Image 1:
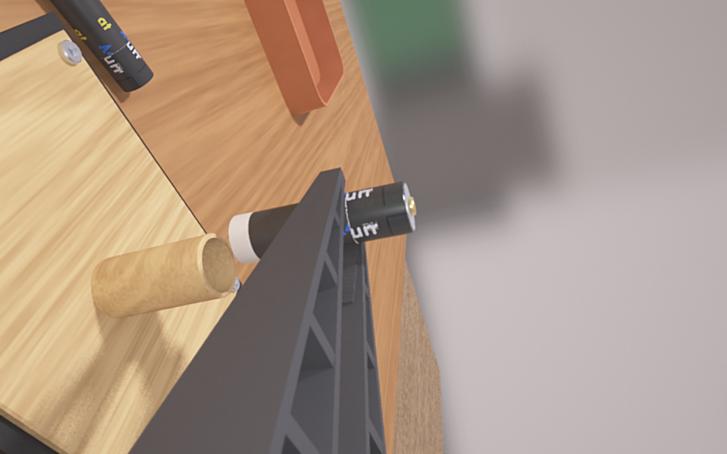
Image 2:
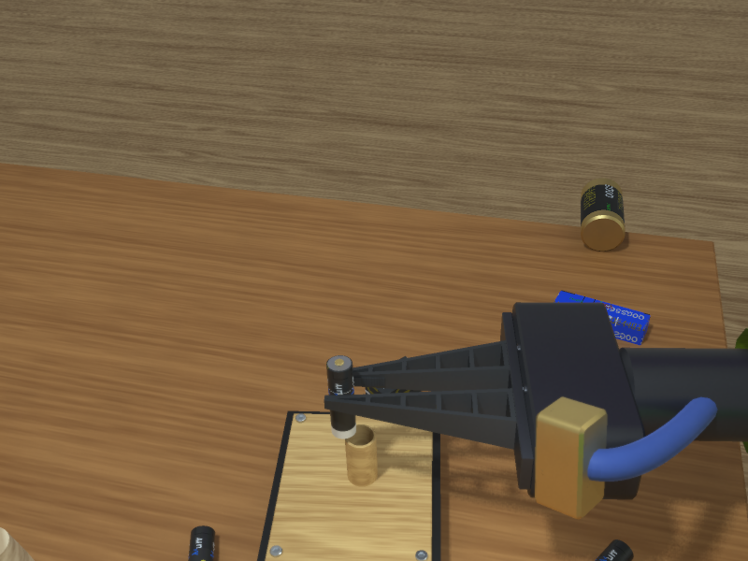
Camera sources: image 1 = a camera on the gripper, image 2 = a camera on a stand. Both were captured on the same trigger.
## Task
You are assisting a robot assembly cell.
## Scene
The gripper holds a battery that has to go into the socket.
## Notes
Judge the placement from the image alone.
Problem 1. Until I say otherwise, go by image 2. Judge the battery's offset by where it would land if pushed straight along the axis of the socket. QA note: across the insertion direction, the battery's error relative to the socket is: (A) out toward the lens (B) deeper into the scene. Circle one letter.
B
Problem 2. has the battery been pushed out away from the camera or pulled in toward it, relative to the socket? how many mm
pushed out away from the camera, 1.0 mm
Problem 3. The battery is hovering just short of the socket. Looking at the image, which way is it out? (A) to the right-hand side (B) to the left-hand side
B
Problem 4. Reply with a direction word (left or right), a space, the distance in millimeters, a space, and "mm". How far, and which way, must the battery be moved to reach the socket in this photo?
right 9.2 mm
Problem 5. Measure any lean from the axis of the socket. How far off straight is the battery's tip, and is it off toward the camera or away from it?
2°, toward the camera
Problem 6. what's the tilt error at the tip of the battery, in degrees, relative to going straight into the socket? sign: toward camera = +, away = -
+2°
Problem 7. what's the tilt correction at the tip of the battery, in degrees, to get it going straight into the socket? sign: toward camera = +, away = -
-2°
